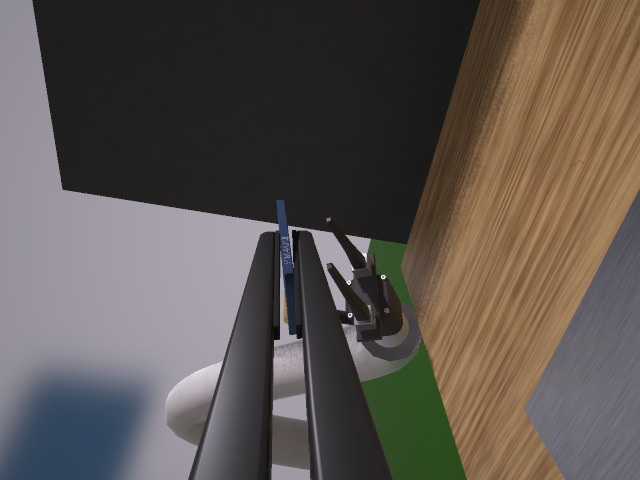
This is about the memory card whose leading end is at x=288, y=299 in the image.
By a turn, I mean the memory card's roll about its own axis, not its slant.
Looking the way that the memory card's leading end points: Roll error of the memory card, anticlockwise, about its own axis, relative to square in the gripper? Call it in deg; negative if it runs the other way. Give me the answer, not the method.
4.2
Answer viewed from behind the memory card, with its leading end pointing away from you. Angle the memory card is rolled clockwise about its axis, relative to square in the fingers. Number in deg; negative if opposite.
-4.2
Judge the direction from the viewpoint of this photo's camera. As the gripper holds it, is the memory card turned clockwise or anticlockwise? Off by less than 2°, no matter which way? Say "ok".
anticlockwise
